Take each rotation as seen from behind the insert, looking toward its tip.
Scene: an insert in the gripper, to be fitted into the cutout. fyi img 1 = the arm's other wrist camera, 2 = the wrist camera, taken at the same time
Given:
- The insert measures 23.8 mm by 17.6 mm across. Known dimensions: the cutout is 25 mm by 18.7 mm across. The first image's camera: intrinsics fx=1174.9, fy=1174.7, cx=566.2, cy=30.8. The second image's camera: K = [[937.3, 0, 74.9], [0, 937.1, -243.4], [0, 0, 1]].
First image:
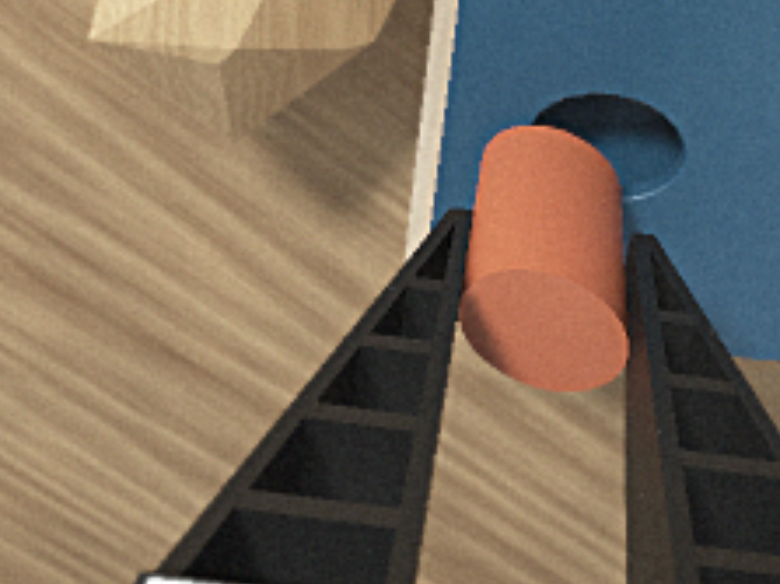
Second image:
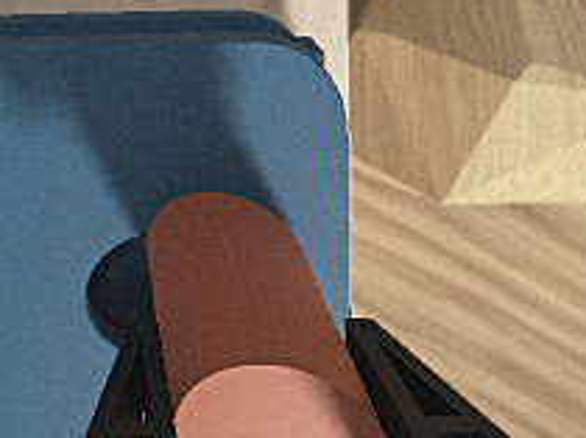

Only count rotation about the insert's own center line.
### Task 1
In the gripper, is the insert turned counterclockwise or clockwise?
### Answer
clockwise

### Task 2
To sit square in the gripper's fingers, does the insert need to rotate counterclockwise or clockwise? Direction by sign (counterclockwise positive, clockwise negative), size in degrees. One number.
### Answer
24.3
